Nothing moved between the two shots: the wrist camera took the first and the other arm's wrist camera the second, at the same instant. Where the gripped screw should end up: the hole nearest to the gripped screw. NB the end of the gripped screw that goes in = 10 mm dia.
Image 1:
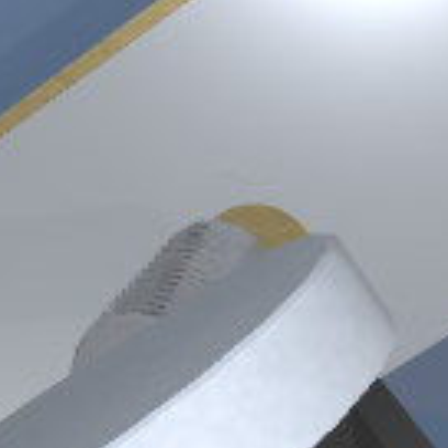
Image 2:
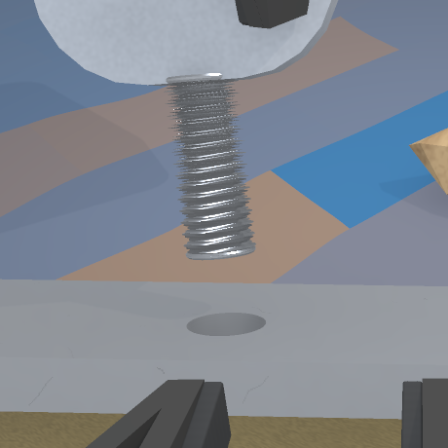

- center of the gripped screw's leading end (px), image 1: (217, 275)
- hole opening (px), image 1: (255, 263)
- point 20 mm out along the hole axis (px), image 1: (232, 340)
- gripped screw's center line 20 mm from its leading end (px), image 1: (155, 362)
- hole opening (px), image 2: (226, 323)
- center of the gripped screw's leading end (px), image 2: (221, 254)
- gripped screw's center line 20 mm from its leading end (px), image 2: (203, 107)
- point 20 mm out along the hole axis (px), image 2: (219, 180)
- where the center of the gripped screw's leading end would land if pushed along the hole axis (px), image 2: (224, 317)
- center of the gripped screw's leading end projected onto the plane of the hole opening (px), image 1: (228, 244)

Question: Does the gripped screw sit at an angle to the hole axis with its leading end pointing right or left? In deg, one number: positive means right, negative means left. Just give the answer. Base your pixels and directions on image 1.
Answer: 5

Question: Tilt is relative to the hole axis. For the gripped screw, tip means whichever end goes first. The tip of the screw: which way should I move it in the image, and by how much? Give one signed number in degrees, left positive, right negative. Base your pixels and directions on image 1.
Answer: 5°

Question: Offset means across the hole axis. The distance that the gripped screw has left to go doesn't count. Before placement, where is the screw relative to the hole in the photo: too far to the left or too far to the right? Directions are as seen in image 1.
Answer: It's too far to the left.

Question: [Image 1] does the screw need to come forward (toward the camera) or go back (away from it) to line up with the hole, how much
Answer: back, 0.9 mm

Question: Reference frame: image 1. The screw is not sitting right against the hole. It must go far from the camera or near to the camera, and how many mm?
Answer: Far from the camera, by 0.9 mm.

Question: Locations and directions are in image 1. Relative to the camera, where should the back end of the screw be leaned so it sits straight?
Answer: Toward the camera

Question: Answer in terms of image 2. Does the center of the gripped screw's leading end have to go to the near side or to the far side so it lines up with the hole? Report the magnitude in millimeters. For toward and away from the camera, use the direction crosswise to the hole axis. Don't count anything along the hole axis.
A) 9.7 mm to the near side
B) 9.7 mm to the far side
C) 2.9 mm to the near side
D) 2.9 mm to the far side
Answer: C

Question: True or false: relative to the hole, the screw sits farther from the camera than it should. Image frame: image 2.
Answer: True
